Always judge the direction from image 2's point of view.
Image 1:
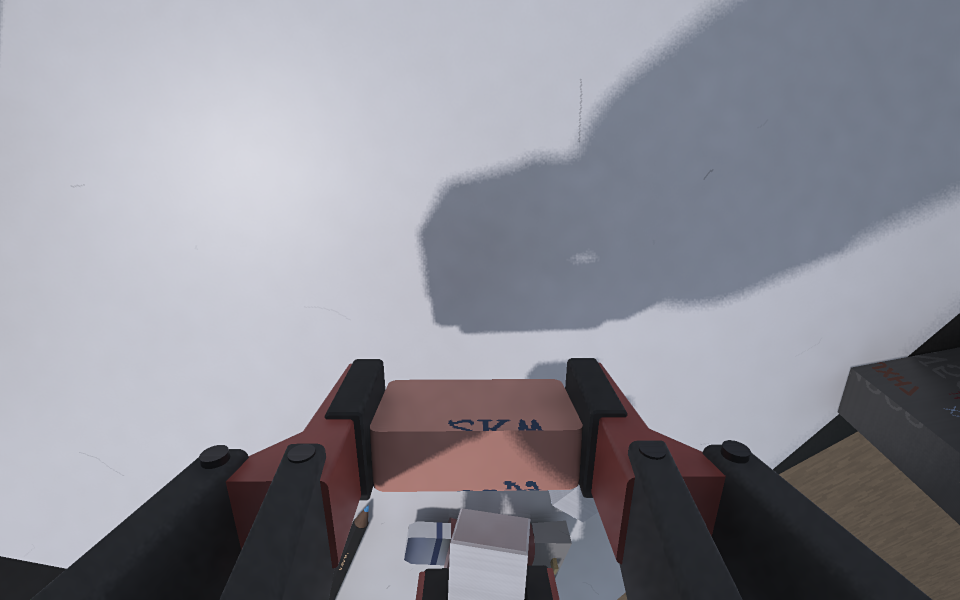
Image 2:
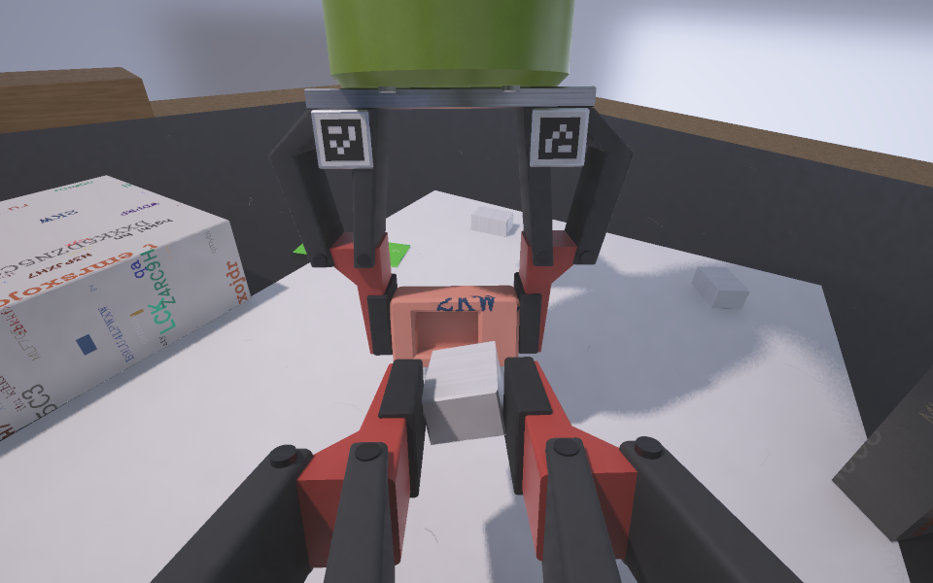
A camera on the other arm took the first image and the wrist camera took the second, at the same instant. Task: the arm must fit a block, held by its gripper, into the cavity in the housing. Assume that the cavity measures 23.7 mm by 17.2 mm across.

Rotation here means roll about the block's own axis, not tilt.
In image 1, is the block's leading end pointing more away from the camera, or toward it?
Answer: Toward
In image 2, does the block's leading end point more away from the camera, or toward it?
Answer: Away
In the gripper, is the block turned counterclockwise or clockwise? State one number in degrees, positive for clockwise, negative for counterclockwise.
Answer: -10
